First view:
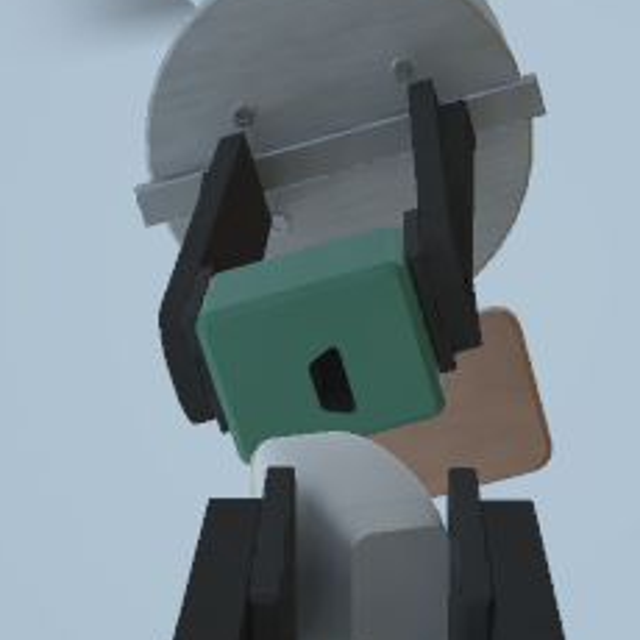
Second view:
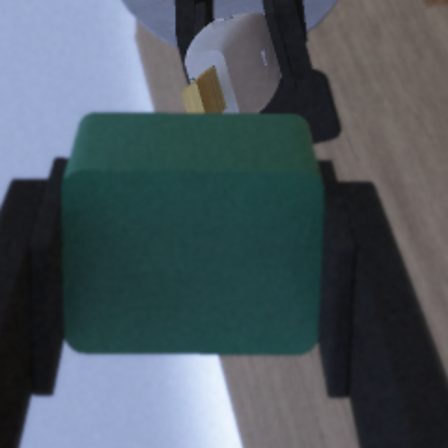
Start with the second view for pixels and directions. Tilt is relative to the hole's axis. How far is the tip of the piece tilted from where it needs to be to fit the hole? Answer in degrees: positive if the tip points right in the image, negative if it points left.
-21°
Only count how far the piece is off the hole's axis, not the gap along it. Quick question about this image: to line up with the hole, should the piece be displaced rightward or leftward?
It should be displaced rightward.
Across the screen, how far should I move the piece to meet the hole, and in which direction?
0.7 mm to the right
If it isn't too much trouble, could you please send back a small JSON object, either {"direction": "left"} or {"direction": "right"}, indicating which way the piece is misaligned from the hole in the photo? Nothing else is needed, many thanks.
{"direction": "left"}
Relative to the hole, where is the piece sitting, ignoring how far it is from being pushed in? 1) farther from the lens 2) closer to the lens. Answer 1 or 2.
1
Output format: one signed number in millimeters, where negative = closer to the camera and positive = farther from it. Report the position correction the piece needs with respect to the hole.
-13.5
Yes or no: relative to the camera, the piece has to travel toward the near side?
Yes
